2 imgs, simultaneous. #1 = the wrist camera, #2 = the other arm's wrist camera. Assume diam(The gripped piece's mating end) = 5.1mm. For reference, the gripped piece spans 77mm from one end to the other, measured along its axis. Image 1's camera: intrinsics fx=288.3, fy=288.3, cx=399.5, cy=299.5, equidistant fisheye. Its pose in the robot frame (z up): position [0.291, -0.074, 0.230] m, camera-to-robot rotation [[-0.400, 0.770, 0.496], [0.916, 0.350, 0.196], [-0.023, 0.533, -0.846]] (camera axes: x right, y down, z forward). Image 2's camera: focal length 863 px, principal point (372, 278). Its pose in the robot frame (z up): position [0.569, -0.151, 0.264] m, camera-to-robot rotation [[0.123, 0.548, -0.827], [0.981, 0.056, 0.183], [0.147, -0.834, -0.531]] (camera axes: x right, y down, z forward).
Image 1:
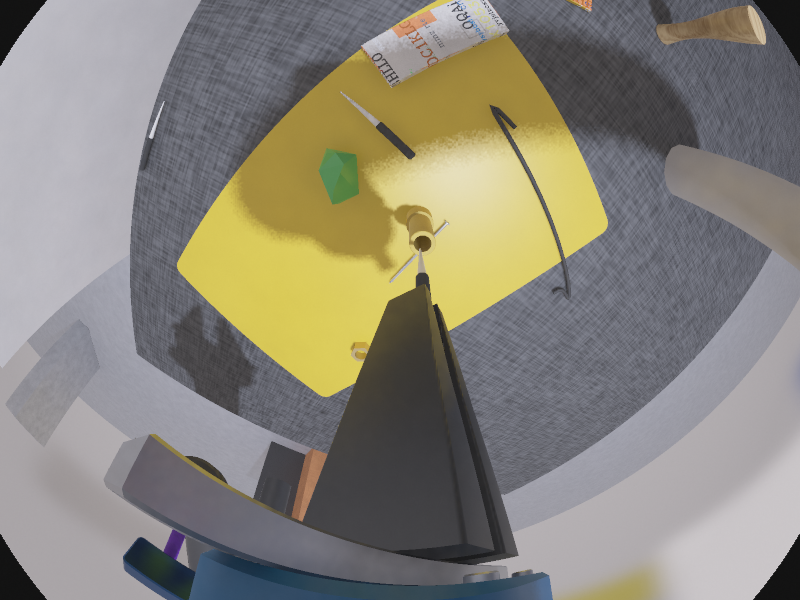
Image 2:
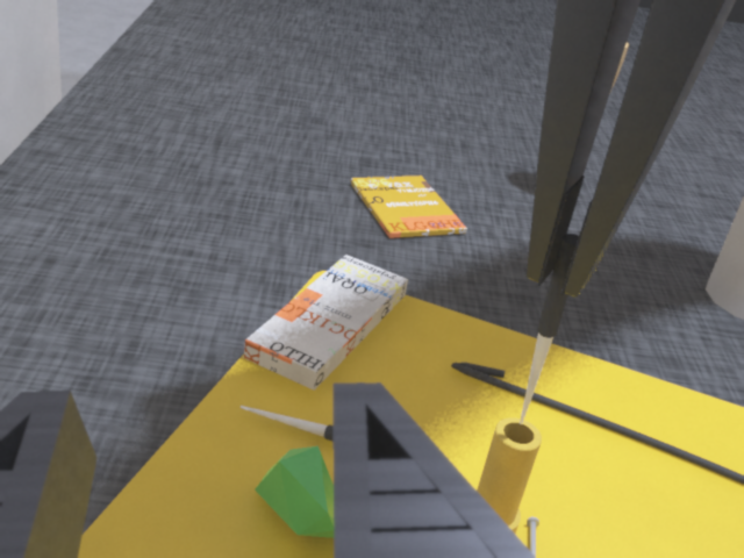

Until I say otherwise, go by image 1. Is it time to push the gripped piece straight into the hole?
Yes. It's lined up and straight, so guide it straight in.
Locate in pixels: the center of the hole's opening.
(422, 243)
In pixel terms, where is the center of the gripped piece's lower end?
(420, 248)
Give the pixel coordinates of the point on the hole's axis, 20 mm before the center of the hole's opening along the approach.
(424, 256)
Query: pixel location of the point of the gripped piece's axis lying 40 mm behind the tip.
(422, 277)
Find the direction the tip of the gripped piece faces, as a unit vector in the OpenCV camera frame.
[0.04, -0.51, 0.86]
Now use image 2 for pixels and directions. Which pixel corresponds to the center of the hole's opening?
(518, 433)
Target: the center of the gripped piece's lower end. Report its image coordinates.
(520, 423)
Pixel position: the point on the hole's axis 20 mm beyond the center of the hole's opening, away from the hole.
(532, 391)
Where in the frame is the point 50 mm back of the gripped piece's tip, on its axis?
(553, 308)
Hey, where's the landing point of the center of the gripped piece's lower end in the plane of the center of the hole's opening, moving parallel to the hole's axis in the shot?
(516, 436)
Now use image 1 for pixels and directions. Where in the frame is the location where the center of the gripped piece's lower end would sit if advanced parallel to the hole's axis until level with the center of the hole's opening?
(419, 245)
